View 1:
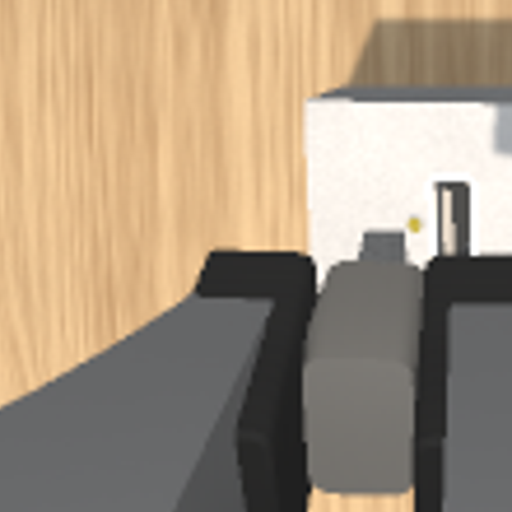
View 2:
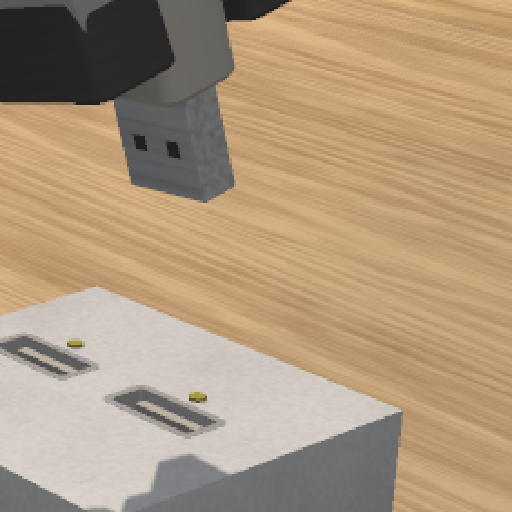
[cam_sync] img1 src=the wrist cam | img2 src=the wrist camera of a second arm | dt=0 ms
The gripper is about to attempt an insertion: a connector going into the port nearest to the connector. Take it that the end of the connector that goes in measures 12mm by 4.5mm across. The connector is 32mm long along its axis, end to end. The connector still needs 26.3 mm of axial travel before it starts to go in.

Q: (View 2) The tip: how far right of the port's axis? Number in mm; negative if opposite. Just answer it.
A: 1

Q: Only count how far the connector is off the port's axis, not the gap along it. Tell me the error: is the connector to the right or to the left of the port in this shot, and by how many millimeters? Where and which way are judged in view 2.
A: To the right, 1 millimeter

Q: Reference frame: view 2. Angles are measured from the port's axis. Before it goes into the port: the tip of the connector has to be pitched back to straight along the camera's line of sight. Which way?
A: Toward the lens

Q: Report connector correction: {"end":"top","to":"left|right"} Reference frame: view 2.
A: {"end":"top","to":"right"}

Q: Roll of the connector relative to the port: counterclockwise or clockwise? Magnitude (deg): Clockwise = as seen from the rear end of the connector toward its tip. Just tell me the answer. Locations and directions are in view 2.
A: clockwise, 2°
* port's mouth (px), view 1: (452, 226)
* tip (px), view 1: (386, 280)
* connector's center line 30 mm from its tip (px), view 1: (361, 418)
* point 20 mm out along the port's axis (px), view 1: (408, 269)
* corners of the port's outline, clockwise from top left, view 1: (433, 180), (469, 181), (471, 271), (436, 269)
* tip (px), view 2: (182, 185)
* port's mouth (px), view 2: (163, 410)
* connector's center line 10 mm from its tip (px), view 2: (164, 99)
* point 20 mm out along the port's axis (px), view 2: (172, 242)
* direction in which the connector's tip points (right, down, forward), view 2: [0.29, 0.82, 0.49]
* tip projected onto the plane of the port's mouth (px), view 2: (171, 410)
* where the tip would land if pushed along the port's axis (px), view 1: (448, 222)

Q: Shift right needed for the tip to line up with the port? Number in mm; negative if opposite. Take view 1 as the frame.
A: 1
